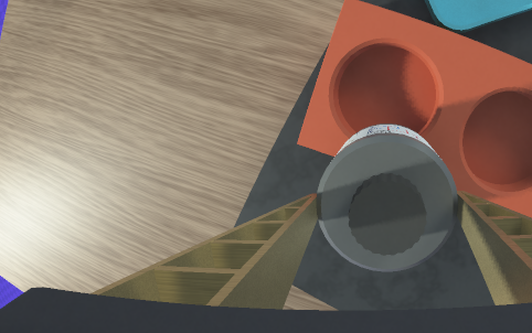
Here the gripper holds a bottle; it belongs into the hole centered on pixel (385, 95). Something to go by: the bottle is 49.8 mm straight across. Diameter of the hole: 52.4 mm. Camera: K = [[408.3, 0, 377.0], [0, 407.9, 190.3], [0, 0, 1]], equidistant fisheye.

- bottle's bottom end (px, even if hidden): (386, 175)
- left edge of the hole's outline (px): (332, 95)
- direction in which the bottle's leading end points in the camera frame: [0.02, -0.24, 0.97]
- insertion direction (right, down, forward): [0.05, -0.24, 0.97]
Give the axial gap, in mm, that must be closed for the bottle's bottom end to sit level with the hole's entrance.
Hard to tell when looking along the axis: probably 0 to 20 mm. A side view would help.
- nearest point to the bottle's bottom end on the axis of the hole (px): (385, 95)
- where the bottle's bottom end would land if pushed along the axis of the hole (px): (387, 170)
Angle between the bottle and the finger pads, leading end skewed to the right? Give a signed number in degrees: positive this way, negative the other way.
0.0
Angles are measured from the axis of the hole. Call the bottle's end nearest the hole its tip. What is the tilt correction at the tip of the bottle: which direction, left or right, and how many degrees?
Right, 1.9°
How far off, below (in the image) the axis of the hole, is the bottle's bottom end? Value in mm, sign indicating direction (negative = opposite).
37.8
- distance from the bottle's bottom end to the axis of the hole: 37.8 mm
